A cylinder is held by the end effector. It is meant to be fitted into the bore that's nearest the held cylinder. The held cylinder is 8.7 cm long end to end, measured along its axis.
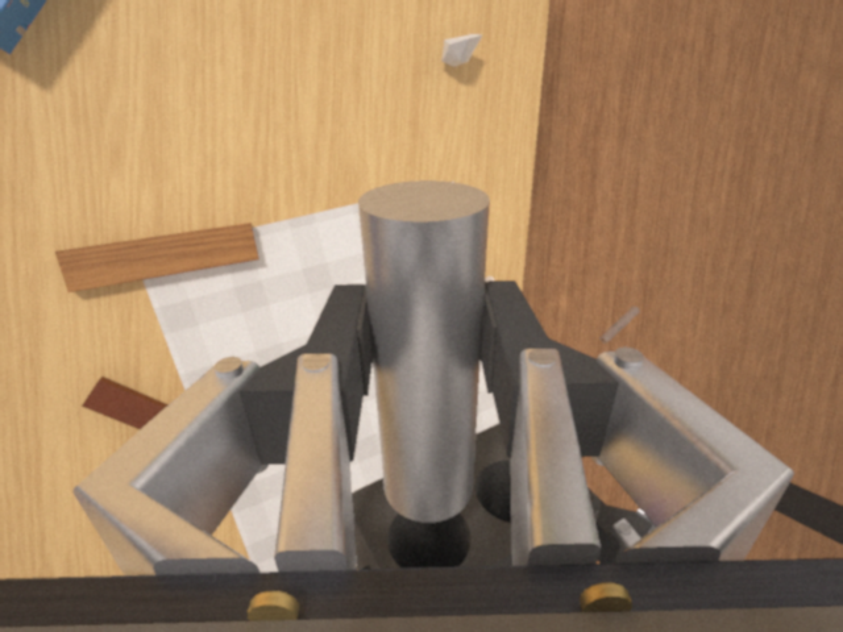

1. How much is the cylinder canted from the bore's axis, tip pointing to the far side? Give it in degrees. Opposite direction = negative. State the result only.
0
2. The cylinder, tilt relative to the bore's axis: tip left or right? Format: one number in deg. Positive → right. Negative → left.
0
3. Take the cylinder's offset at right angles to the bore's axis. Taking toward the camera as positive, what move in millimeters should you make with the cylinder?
2.3 mm
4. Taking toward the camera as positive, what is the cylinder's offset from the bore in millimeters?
-2.3 mm
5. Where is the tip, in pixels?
(428, 482)
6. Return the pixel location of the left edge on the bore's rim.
(387, 537)
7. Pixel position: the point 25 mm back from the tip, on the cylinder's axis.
(427, 421)
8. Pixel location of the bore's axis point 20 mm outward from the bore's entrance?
(428, 496)
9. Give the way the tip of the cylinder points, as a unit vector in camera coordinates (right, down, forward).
[0.02, 0.85, 0.52]
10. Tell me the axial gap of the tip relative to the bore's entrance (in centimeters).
2.35
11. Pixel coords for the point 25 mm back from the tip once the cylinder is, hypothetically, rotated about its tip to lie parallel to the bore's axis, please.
(427, 421)
